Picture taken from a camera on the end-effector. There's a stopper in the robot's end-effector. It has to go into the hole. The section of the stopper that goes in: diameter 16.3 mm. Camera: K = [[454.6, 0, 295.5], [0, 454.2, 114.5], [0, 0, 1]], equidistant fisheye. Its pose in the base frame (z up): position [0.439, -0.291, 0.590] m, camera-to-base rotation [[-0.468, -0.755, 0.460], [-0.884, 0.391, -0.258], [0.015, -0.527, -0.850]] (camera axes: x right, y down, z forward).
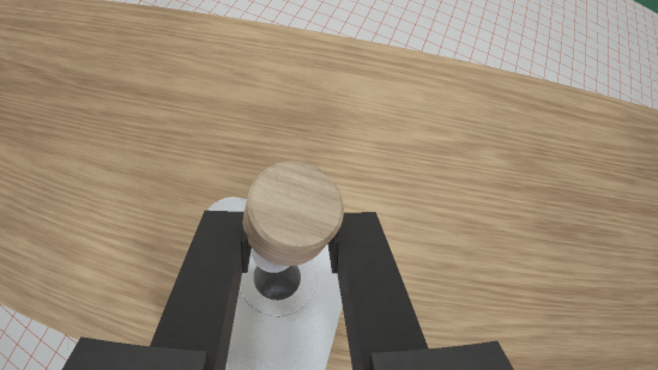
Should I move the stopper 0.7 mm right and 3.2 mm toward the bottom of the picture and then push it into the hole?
Not yet. Tilt the stopper's tail end 9 degrees left, pivoting on its tip. Then make that move, and slide it straight in.
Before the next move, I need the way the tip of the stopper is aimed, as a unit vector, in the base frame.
[0.06, 0.16, -0.99]
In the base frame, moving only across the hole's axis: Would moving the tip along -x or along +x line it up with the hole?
-x
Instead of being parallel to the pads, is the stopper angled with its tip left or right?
left
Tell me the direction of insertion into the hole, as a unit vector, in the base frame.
[0.00, 0.00, -1.00]
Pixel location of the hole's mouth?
(277, 277)
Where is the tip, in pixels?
(273, 251)
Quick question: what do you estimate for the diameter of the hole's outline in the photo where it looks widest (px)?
47 px
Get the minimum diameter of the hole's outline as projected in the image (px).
45 px
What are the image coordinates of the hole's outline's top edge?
(277, 254)
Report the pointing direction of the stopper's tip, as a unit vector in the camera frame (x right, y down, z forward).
[-0.18, 0.54, 0.82]
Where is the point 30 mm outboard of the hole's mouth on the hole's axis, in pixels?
(274, 257)
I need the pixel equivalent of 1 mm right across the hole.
2.8
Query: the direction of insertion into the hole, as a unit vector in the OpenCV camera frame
[-0.01, 0.53, 0.85]
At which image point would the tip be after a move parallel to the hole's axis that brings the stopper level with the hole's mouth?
(275, 268)
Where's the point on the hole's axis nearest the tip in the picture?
(275, 261)
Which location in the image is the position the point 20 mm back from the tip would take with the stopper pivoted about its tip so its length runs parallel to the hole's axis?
(270, 233)
